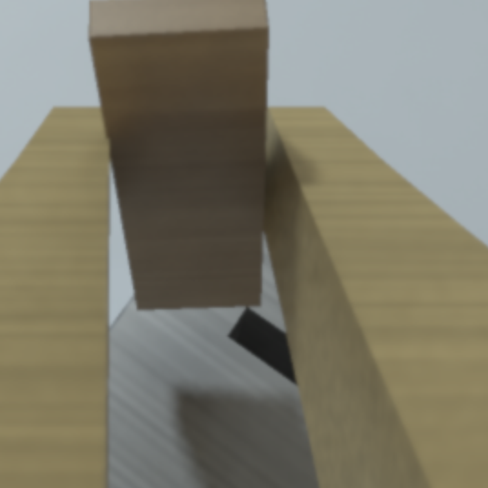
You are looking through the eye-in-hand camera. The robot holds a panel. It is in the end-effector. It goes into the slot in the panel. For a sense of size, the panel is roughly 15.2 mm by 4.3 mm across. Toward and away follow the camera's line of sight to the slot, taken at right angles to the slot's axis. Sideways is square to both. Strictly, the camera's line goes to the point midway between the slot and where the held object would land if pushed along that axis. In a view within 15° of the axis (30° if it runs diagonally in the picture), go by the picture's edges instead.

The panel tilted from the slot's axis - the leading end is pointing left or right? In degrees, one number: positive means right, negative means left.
6

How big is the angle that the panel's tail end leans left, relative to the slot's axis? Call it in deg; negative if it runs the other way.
6

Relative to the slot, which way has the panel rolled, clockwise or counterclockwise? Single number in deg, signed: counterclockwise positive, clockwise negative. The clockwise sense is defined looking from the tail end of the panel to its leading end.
36

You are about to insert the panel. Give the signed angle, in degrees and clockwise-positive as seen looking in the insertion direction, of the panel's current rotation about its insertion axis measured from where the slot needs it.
-36°

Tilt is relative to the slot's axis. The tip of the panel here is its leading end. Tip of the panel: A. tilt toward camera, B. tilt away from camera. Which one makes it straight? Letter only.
B

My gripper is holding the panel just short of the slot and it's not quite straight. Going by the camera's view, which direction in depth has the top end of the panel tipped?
Away from the camera
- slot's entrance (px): (288, 357)
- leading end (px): (198, 292)
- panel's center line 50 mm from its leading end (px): (180, 55)
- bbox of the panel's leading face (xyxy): [136, 273, 261, 311]
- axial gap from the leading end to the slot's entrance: 11.9 mm
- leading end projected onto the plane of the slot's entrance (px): (192, 323)
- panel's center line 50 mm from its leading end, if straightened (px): (233, 88)
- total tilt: 7°
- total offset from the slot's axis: 13.1 mm
